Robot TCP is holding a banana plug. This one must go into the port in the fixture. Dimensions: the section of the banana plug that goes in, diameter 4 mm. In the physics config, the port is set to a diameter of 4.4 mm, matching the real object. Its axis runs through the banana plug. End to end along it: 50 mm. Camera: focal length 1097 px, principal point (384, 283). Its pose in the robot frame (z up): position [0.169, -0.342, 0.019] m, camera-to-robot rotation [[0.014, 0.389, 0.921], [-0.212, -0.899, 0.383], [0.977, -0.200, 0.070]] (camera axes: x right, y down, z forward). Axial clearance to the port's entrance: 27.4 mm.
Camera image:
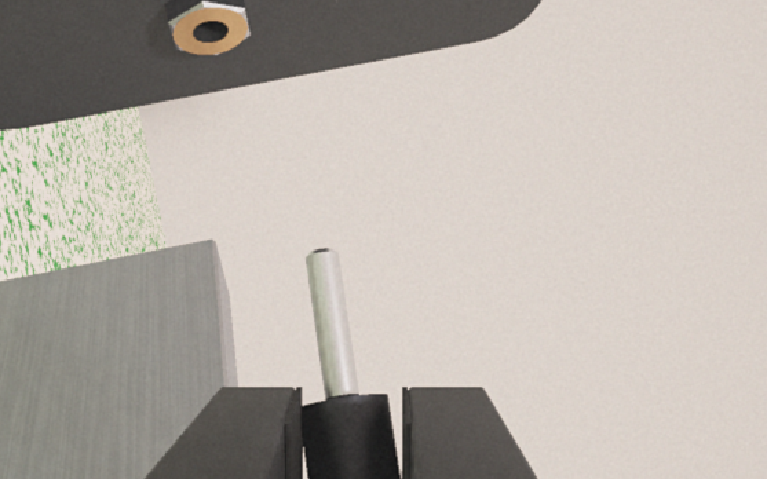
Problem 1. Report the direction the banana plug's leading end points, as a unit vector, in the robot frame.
[-0.20, 0.98, 0.06]
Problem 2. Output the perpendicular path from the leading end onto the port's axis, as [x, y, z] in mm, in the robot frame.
[-8.7, 0.0, -7.7]
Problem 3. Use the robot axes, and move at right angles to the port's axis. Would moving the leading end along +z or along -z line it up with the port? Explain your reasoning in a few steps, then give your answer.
Move right ≈ -7.8 mm, along [0.01, 0.00, 1.00]
Move farther from the camera ≈ -8.6 mm, along [1.00, 0.00, -0.01]
z: -7.8 × 1.0 + -8.6 × -0.01 = -7.7 mm
So: -z
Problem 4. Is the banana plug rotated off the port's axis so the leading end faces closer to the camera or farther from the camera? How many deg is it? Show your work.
If it were straight, the banana plug would be seen about 65° from end-on
It's seen about 76° from end-on
Its tail end leans 76 - 65 = 11° farther from the camera, so its leading end points closer to the camera
So: Closer, 11 degrees
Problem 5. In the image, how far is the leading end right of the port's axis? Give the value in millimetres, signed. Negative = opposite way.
7.8
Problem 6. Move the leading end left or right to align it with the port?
Left
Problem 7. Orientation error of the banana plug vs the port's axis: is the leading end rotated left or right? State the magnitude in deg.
Right, 3 degrees
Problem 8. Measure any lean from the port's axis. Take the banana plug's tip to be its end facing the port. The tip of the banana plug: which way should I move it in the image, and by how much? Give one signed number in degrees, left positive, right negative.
3°
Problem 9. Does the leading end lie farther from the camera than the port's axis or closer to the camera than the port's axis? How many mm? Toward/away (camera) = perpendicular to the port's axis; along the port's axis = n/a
Farther, 8.6 mm
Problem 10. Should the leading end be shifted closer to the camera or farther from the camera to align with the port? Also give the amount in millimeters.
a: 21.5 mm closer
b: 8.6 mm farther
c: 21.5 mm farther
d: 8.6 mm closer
d
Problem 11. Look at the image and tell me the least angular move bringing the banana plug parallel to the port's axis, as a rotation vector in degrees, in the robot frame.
[-3, 0, -11]
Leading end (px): (321, 251)
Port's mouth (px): (210, 31)
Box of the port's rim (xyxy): [192, 20, 228, 42]
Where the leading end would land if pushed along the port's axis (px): (280, 61)
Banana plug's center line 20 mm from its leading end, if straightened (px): (355, 410)
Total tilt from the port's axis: 12 degrees
